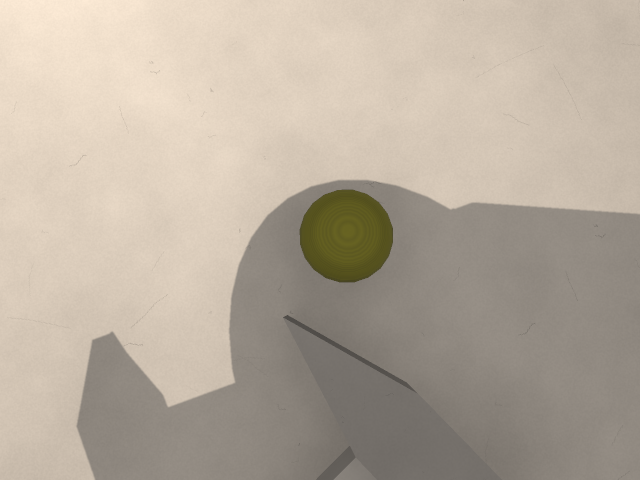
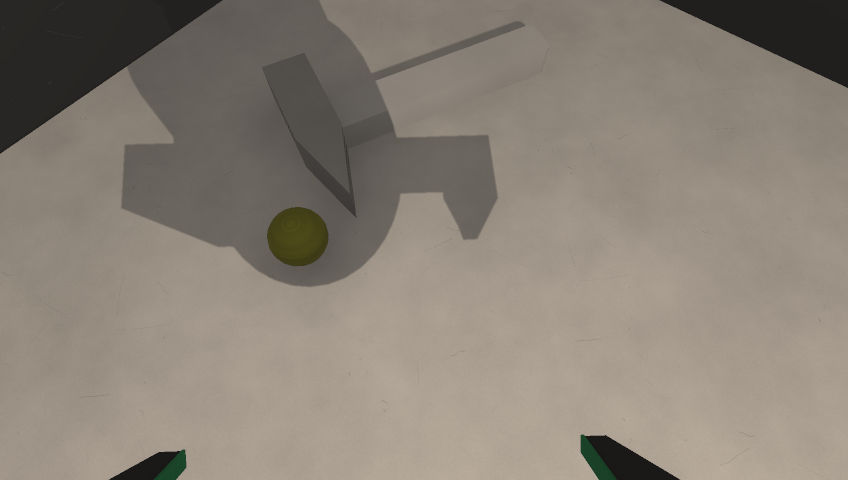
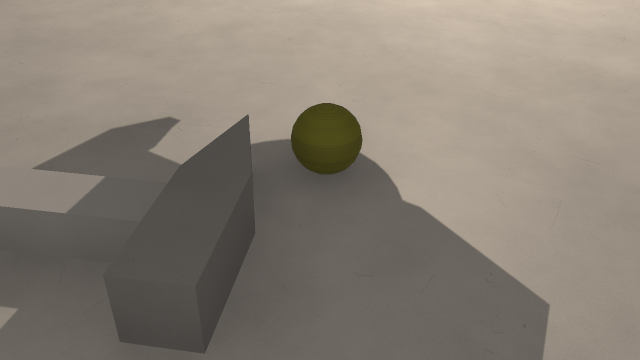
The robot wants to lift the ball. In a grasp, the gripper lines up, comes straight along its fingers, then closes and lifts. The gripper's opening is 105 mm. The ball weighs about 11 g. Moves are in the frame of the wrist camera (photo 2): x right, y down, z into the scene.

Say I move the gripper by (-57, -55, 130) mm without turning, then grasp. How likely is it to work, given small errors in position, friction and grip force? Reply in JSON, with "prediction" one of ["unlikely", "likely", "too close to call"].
{"prediction": "too close to call"}

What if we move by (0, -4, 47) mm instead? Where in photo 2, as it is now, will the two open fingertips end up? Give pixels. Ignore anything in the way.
(251, 388) and (538, 378)

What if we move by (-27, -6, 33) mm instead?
(155, 394) and (467, 383)
